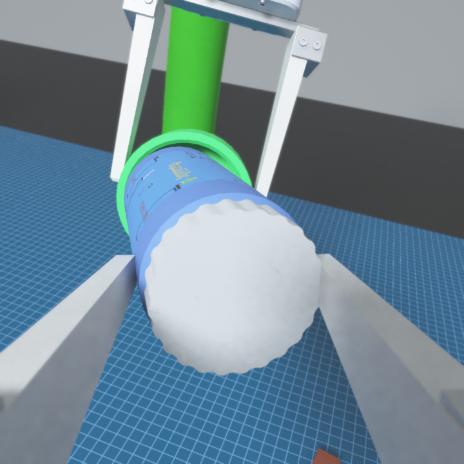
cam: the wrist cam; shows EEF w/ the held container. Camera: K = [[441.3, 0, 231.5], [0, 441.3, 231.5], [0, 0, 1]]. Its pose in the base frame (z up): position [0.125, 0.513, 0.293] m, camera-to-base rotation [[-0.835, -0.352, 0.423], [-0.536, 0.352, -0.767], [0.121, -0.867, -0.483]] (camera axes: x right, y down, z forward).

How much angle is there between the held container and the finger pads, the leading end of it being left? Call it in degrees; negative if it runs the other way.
14
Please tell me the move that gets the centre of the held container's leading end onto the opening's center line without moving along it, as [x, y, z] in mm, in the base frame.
[-3.5, -1.5, -2.5]
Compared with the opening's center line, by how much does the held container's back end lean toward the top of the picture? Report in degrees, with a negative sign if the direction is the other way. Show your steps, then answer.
Leading end at [177, 199]
50 mm back along its center line: [194, 225]
If it were straight, that would be at [166, 221]
The difference has a component of 5.6 px toward the bottom of the picture
At about 2.14 px/mm, that's 5.6 / 2.14 = 2.6 mm
Its back end leans asin(2.6 / 50) = 3° that way, so its leading end points toward the top of the picture
Answer: -3
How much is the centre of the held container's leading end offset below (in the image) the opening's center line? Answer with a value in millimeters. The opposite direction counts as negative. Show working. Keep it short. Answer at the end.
Leading end at [177, 199], opening at [185, 201]
Gap along the axis ≈ 7.8 mm
Pushed straight in, it lands at [179, 196]
Its miss has a component of 5.1 px toward the top of the picture
Scale that way ≈ 1.71 px/mm
Offset = 5.1 / 1.71 = 3.0 mm
Answer: -3.0
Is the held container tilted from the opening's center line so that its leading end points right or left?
Left
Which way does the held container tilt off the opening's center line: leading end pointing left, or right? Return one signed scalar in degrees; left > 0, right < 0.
14
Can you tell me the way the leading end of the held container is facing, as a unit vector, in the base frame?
[0.72, -0.67, -0.20]
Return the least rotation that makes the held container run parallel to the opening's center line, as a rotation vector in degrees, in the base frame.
[-1, 4, -14]
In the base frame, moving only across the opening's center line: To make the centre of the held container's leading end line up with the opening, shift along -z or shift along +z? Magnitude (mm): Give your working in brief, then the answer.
Move right ≈ 3.4 mm, along [-0.82, -0.55, 0.12]
Move toward the bottom of the picture ≈ 3.0 mm, along [-0.22, 0.13, -0.97]
z: 3.4 × 0.12 + 3.0 × -0.97 = -2.5 mm
Answer: -z, 2.5 mm
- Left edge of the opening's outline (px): [127, 201]
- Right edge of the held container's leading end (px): [224, 195]
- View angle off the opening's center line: 13°
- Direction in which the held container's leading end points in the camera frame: [-0.27, -0.31, 0.91]
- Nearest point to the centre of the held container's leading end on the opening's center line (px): [184, 204]
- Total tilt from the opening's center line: 15°
